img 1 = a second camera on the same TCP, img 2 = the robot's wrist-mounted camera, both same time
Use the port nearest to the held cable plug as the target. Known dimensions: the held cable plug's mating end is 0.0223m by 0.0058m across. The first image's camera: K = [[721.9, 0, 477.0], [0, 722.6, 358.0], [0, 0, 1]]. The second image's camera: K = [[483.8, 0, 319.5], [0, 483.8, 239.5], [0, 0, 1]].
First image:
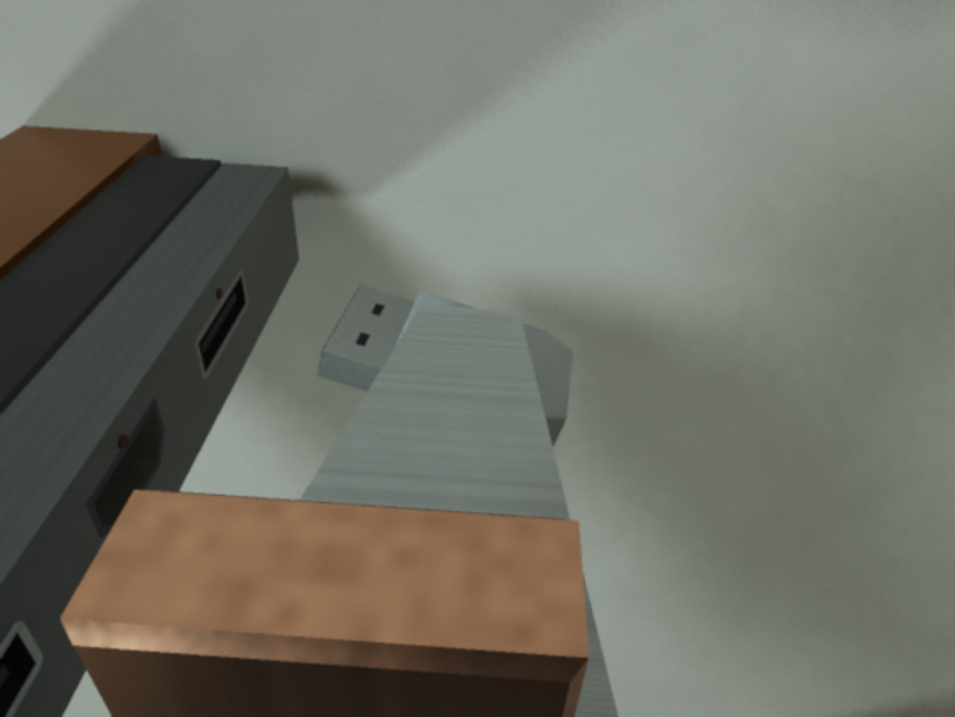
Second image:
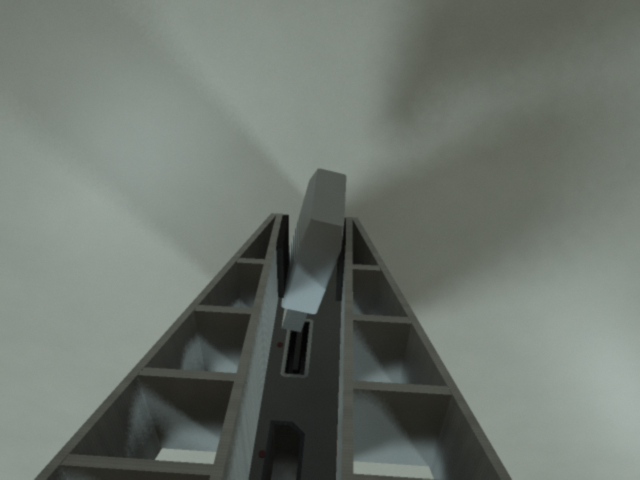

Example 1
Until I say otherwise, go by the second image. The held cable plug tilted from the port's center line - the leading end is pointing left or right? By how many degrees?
Left, 12°
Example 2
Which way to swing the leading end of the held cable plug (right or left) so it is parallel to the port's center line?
Right
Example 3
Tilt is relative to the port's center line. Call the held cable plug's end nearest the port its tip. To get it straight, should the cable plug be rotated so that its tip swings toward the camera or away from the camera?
Toward the camera
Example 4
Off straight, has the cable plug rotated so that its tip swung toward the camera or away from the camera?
Away from the camera
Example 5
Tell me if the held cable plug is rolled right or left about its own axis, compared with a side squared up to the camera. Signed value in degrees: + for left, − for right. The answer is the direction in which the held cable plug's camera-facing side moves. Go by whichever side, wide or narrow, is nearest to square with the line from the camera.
-8
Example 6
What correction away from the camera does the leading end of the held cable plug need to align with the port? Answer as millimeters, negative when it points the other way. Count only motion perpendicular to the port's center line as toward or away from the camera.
0
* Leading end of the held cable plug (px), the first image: (339, 327)
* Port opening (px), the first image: (224, 321)
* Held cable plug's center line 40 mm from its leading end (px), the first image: (547, 393)
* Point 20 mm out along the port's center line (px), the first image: (331, 328)
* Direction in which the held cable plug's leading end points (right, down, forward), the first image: [-0.95, -0.30, -0.03]
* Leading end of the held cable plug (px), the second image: (295, 300)
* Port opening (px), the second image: (297, 346)
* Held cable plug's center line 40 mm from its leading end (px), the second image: (326, 204)
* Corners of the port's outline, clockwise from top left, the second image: (292, 320), (310, 321), (304, 375), (284, 373)
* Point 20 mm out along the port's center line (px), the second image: (297, 303)
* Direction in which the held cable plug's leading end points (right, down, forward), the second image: [-0.24, 0.70, 0.68]
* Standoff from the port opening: 22 mm
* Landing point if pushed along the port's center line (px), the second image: (295, 347)
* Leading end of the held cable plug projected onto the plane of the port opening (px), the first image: (222, 319)
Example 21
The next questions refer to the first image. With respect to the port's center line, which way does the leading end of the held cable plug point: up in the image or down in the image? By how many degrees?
Up, 14°
